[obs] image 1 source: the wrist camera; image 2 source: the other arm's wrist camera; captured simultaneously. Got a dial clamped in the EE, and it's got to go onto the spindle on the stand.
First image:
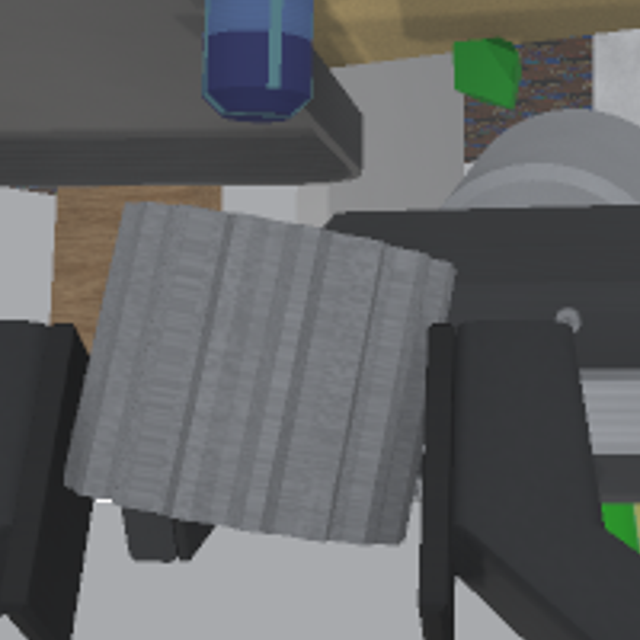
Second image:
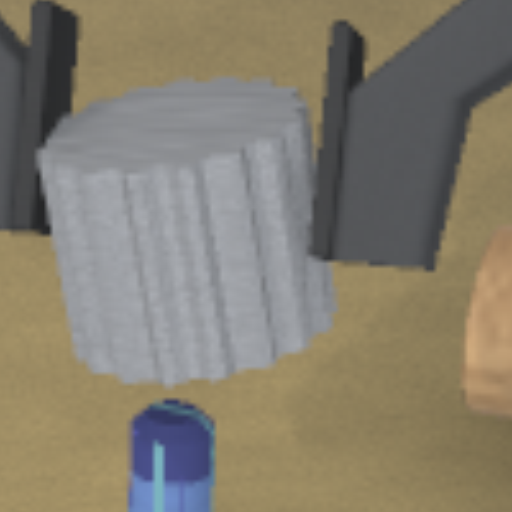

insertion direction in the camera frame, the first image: [0.00, -0.98, 0.18]
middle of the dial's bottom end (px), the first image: [292, 237]
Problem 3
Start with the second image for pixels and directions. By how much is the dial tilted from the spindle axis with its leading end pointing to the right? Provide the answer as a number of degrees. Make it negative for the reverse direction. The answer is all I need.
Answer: 10
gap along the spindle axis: 9.7 mm
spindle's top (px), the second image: [172, 412]
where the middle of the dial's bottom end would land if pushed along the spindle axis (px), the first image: [295, 116]
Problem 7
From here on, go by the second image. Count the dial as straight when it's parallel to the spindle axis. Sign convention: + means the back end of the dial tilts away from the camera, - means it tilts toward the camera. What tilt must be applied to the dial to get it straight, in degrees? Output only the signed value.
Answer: -2
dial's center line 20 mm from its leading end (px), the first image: [239, 494]
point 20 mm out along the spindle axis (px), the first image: [248, 370]
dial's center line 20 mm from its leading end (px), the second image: [173, 136]
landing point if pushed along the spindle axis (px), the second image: [203, 416]
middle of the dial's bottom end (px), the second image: [205, 328]
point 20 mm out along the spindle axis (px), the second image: [176, 227]
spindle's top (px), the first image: [256, 116]
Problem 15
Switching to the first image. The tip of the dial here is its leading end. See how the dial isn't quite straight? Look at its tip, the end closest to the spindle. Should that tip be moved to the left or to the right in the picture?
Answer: Left
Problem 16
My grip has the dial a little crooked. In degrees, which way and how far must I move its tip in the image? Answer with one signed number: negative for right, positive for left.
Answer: 10°
